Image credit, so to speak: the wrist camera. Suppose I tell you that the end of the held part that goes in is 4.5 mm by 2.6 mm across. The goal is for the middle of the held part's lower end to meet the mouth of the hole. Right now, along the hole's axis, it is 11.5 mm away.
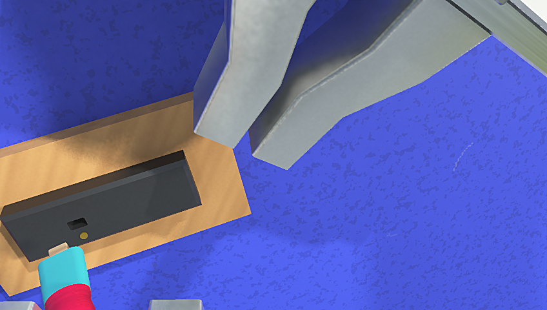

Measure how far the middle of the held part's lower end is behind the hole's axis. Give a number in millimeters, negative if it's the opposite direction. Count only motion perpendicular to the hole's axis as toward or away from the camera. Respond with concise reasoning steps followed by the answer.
Leading end at [59, 249], hole at [77, 224]
Gap along the axis ≈ 11.5 mm
Pushed straight in, it lands at [65, 222]
Its miss has a component of 0.5 px toward the viewer
Scale that way ≈ 3.0 px/mm
Offset = 0.5 / 3.0 = 0.2 mm
Final answer: -0.2
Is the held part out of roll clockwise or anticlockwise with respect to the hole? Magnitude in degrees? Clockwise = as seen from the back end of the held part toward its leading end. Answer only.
1 deg clockwise
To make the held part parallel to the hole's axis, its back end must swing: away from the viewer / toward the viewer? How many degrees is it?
7 deg away
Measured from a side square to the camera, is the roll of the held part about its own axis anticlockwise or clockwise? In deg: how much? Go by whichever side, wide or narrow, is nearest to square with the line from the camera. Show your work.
Across its leading end, its midline runs from [50, 253] to [68, 245]
Square to the camera, that would run from [49, 251] to [68, 247]
So it's rolled about 16° anticlockwise
Final answer: 16 deg anticlockwise
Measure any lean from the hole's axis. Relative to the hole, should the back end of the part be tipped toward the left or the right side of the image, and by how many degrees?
Toward the left side, 11 degrees
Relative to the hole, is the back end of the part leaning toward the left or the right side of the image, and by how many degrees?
Toward the right side, 11 degrees
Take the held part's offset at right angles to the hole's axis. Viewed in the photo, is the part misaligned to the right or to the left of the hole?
Left
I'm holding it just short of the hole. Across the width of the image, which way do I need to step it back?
To the right.
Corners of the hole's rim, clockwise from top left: [66, 222], [83, 217], [88, 225], [71, 230]
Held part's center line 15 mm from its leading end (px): [65, 286]
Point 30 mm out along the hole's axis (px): [63, 306]
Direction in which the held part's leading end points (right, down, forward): [-0.48, -0.38, 0.79]
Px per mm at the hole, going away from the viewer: 3.0
